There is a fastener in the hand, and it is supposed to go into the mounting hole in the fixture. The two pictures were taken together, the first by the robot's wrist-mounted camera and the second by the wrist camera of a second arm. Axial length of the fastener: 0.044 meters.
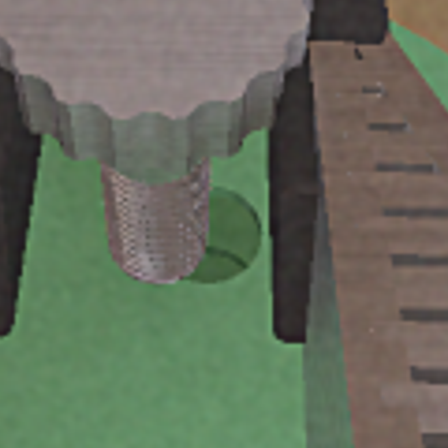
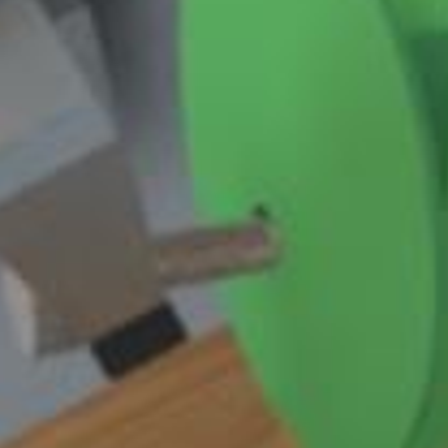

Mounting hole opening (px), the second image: (264, 234)
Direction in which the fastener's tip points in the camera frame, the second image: [0.95, -0.18, 0.24]
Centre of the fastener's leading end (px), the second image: (268, 243)

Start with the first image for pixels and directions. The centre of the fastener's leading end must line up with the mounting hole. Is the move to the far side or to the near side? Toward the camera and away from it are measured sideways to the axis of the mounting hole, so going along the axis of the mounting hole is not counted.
Far side

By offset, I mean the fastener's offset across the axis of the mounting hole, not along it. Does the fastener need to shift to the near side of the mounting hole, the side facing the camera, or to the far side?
far
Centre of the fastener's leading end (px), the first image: (158, 241)
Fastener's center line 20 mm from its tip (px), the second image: (157, 263)
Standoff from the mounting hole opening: 1.4 mm
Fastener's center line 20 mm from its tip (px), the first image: (154, 142)
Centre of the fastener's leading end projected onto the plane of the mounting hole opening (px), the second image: (275, 241)
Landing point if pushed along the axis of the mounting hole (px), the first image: (158, 248)
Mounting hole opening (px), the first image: (207, 233)
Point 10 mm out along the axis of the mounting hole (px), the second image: (211, 245)

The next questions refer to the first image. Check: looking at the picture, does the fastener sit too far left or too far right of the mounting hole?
Too far left

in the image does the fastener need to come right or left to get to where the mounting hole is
right
